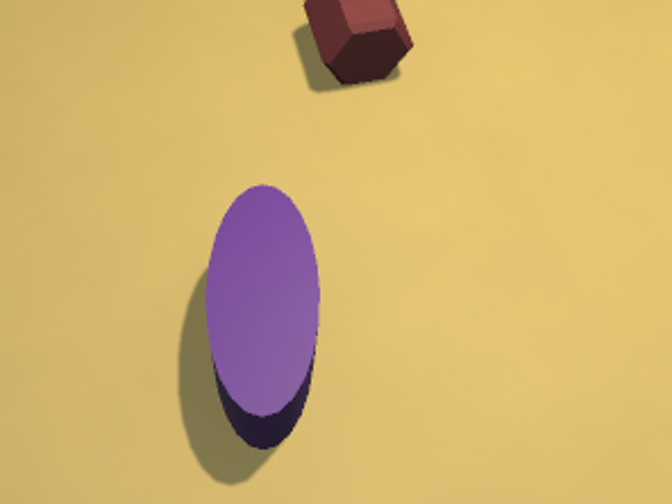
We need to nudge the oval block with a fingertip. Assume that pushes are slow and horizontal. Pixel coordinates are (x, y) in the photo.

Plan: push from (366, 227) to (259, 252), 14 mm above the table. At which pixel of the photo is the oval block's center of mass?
(263, 315)

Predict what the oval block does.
It slides, and turns counterclockwise by about 25° (seen from above).
